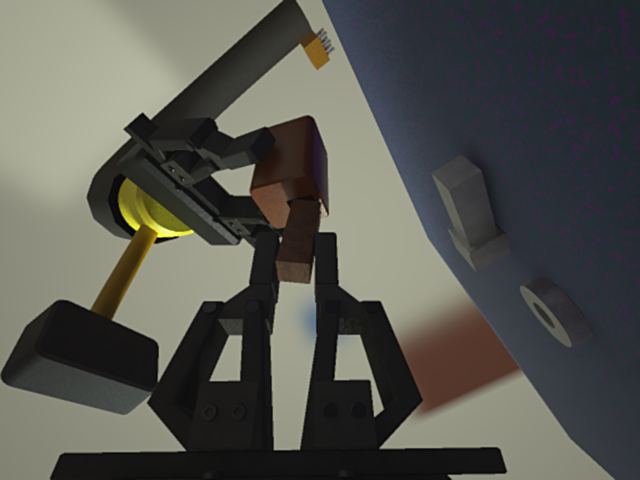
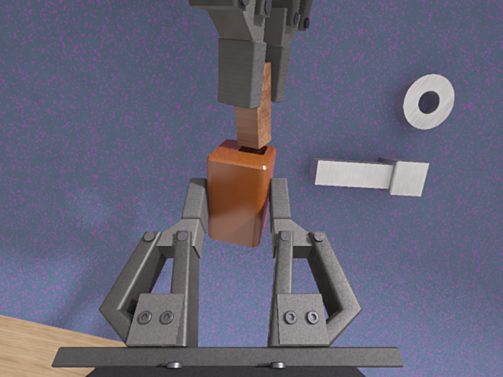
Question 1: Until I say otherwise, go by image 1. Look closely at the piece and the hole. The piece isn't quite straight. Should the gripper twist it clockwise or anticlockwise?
anticlockwise
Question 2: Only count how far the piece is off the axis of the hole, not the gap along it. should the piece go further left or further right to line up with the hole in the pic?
further left
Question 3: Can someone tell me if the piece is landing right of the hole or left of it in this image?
It's landing right of it.
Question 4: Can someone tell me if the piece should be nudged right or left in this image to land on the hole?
It should be nudged left.
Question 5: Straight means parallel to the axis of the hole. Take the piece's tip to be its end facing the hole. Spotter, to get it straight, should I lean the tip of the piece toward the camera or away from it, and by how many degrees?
Toward the camera, 4°
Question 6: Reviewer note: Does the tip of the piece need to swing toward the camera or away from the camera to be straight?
The tip needs to swing 4° toward the camera.
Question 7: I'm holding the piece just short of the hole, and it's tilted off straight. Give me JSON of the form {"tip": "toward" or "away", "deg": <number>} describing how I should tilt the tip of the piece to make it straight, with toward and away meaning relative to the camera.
{"tip": "toward", "deg": 4}
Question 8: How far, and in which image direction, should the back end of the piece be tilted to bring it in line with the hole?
7° to the right
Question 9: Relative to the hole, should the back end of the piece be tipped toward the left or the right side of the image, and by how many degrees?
Toward the right side, 7 degrees
